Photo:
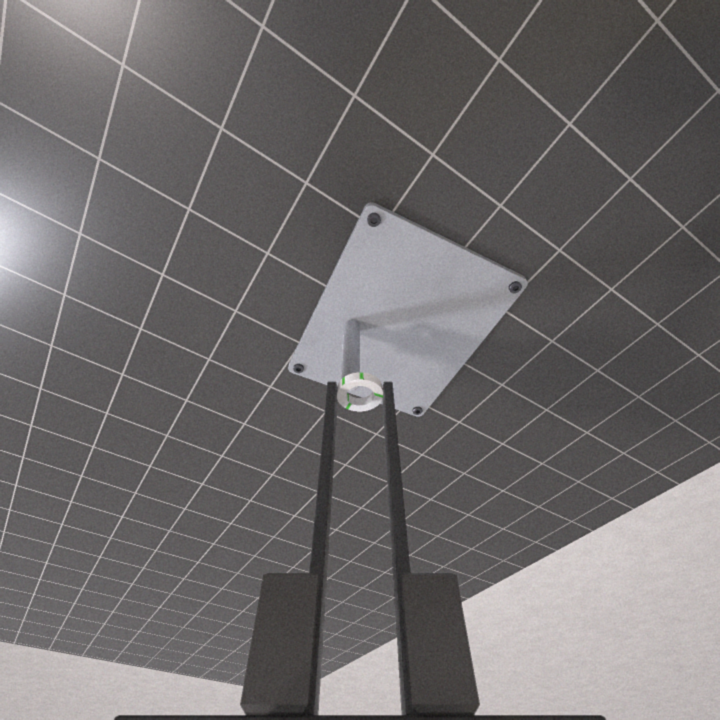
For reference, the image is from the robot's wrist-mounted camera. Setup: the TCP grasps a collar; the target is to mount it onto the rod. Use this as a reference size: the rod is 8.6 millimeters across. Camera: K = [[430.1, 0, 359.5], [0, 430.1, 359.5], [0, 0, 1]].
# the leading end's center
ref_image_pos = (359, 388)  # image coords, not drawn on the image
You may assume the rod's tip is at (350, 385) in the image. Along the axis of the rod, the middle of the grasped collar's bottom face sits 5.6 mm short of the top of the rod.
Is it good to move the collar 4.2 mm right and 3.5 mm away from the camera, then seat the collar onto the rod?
No. That move goes the wrong way. Tilt the collar's back end 4° toward the camera, pivoting on its leading end. Shift the collar 4.2 mm left and 3.5 mm away from the camera. Then guide it straight on.
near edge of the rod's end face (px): (350, 380)
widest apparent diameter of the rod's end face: 14 px
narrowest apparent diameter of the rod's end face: 10 px
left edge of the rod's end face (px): (343, 385)
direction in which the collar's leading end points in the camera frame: [-0.03, -0.67, 0.74]
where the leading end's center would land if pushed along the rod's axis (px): (359, 379)
